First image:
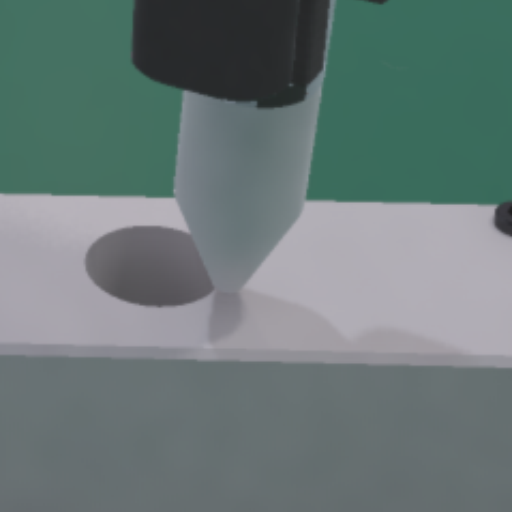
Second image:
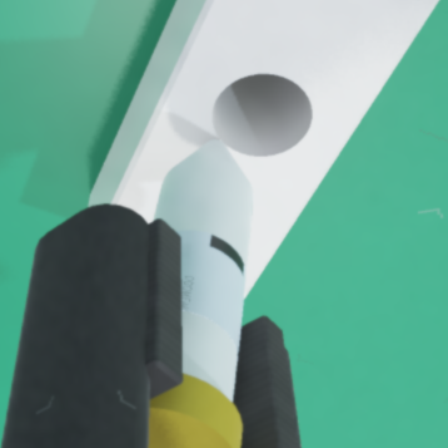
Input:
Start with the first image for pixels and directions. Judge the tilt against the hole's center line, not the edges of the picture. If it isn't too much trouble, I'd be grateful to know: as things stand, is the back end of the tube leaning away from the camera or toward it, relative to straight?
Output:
Toward
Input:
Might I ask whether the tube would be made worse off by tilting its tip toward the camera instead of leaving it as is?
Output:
No
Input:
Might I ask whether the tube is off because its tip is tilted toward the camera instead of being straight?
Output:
No
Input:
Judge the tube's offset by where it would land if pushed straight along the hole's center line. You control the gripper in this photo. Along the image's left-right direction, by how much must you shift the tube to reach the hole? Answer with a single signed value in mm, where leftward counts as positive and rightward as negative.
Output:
+9 mm
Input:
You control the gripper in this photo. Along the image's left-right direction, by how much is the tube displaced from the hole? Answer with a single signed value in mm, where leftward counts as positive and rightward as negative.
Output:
-9 mm
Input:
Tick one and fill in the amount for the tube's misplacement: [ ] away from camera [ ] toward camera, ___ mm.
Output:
Toward camera, 4 mm
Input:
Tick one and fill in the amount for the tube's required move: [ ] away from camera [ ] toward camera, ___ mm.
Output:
Away from camera, 4 mm
